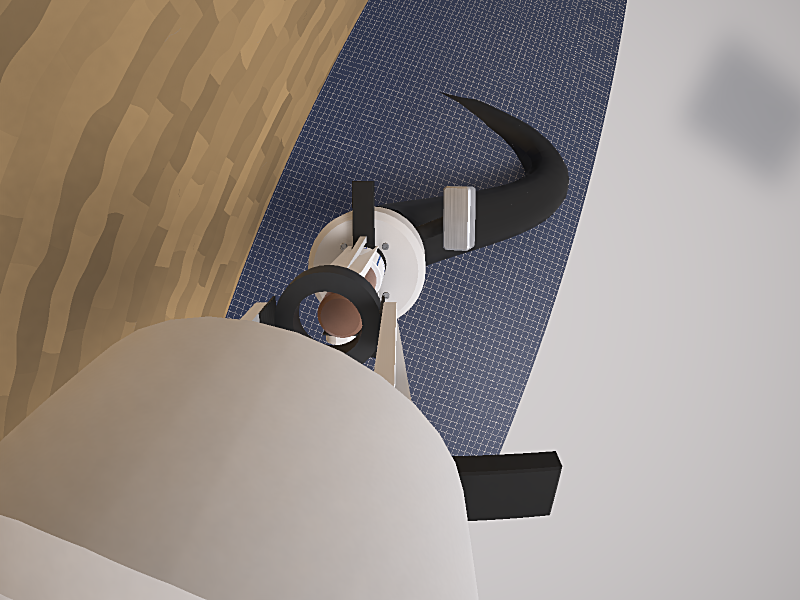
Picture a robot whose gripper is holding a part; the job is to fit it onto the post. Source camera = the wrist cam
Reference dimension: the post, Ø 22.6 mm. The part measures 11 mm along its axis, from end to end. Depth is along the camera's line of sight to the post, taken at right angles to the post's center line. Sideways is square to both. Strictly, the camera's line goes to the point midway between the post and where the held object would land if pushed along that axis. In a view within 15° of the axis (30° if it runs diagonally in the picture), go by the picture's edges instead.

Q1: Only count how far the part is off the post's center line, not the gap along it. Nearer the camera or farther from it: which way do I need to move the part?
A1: Farther from it.
